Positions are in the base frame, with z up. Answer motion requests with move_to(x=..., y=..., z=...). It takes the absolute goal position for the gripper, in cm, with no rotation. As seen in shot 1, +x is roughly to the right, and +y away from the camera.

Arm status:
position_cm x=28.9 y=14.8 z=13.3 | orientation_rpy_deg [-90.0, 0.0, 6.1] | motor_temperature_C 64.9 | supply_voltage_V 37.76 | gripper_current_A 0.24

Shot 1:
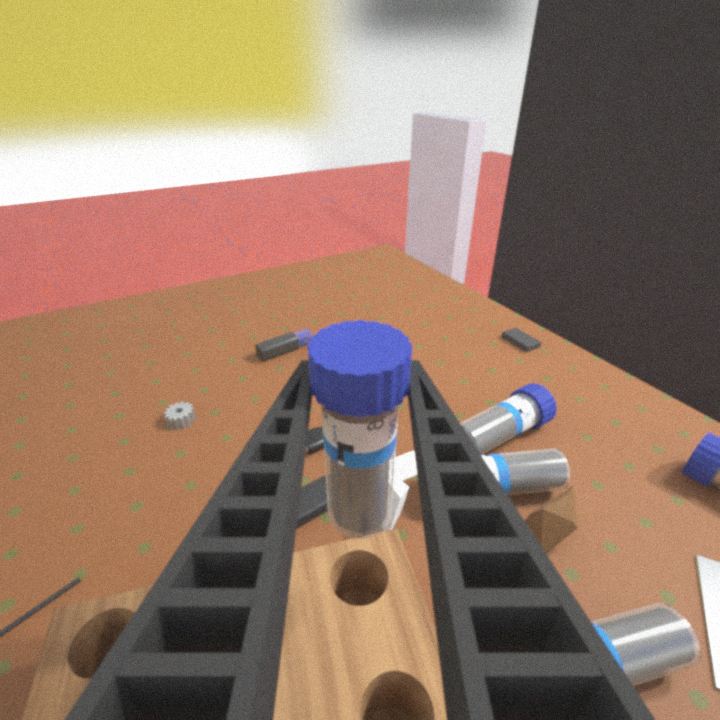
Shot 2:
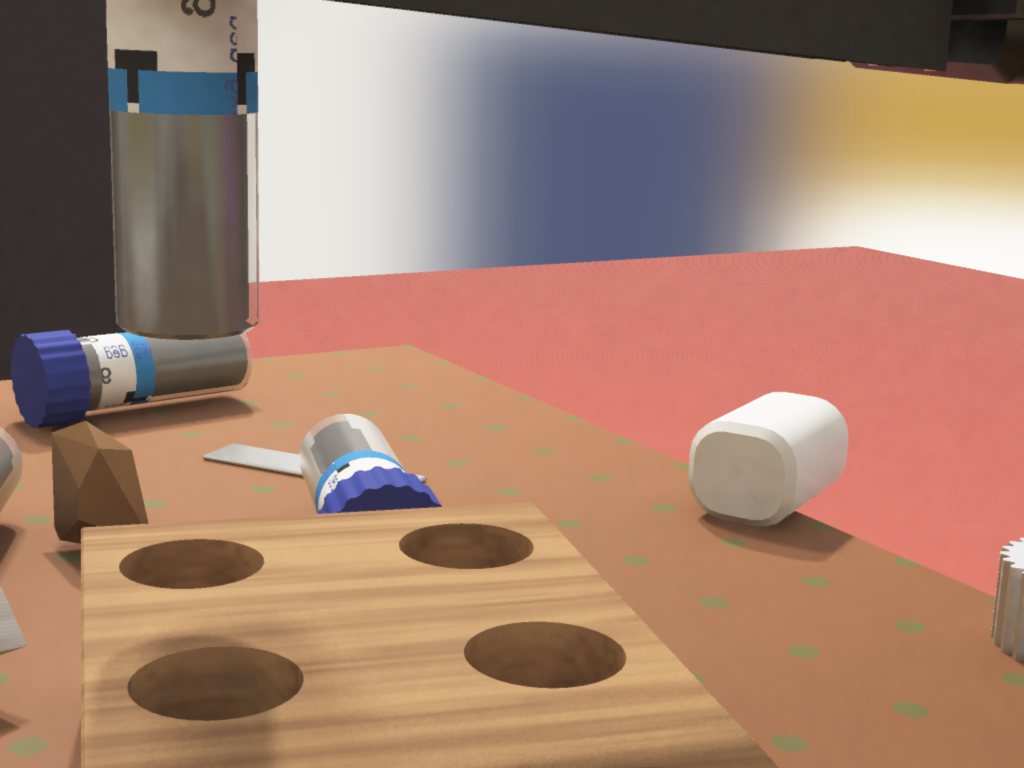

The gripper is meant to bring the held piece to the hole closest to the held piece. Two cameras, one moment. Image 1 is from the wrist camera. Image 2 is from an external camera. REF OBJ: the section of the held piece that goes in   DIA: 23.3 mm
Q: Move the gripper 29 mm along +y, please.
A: move_to(x=28.9, y=17.7, z=13.3)
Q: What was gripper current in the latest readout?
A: 0.24 A
